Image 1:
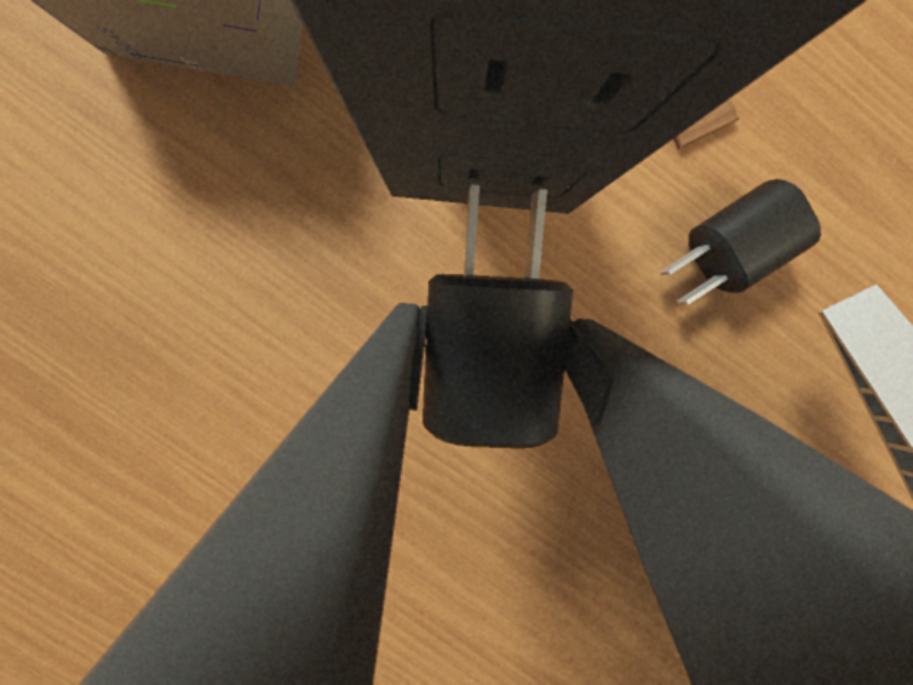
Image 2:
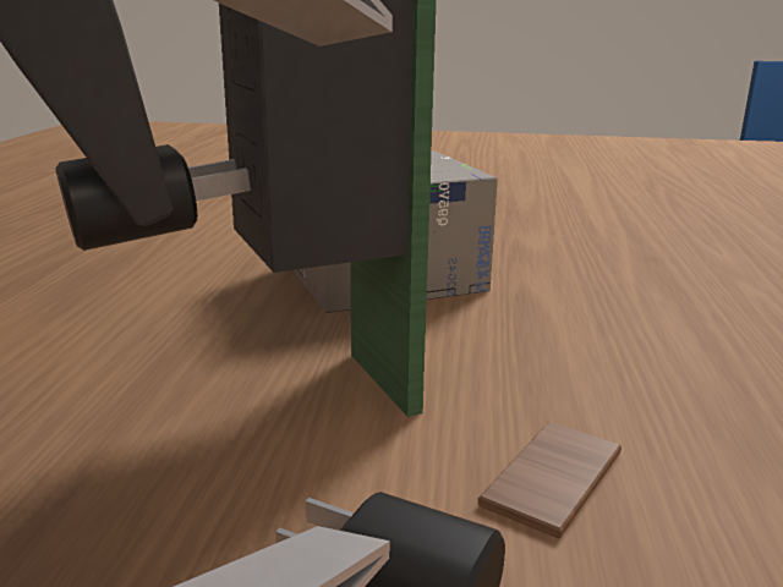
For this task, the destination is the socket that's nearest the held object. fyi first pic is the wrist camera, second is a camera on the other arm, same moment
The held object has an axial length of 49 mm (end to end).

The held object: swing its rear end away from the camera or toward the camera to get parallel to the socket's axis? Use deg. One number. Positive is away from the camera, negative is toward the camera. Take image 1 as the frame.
-5.7
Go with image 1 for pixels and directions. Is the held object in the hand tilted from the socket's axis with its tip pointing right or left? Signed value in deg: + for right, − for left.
-1.3
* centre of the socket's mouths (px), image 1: (506, 178)
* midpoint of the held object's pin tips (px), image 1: (506, 188)
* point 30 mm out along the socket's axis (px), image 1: (491, 333)
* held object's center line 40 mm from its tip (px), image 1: (491, 387)
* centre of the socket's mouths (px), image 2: (248, 173)
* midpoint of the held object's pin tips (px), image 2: (242, 174)
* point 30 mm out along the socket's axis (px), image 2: (142, 182)
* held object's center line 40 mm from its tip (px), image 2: (101, 200)
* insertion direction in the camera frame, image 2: [0.91, -0.14, 0.39]
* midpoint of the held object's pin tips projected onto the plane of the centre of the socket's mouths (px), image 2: (248, 173)
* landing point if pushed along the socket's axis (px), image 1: (507, 179)
